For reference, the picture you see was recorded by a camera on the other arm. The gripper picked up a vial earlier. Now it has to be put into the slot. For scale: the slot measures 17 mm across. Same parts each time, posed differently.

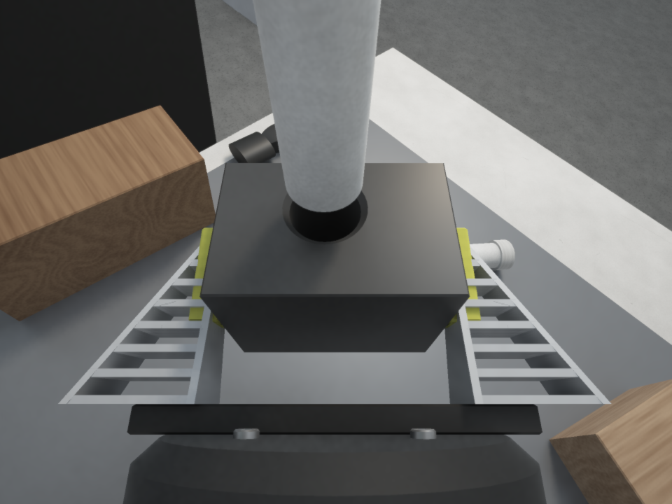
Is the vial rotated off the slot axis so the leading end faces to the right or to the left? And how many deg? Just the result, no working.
0°

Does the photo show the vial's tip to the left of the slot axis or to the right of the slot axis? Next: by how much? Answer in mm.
0.0 mm

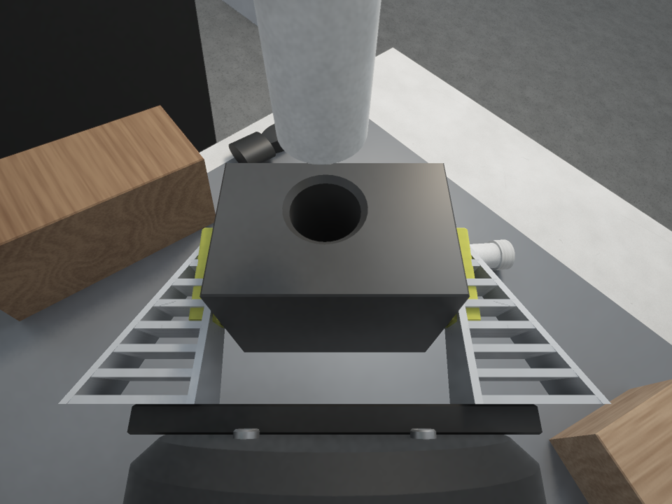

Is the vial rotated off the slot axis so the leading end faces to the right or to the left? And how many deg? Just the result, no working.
0°

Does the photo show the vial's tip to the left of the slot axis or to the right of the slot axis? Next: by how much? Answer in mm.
0.0 mm
